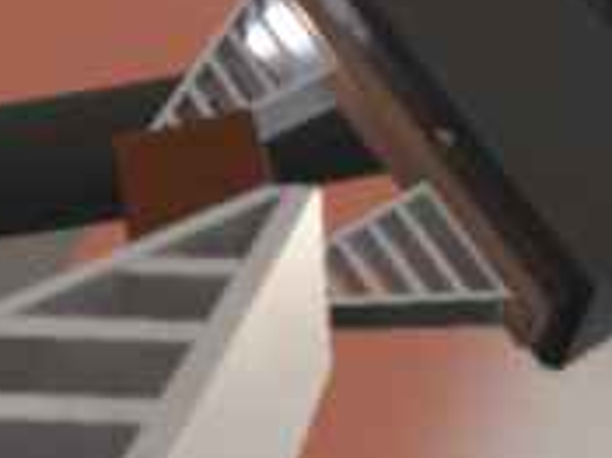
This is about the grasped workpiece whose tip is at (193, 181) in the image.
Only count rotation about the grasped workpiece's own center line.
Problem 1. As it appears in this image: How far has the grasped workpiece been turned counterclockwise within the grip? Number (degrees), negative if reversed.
-19
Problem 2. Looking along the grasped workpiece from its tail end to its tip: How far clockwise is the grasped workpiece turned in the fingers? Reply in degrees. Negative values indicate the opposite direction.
-19
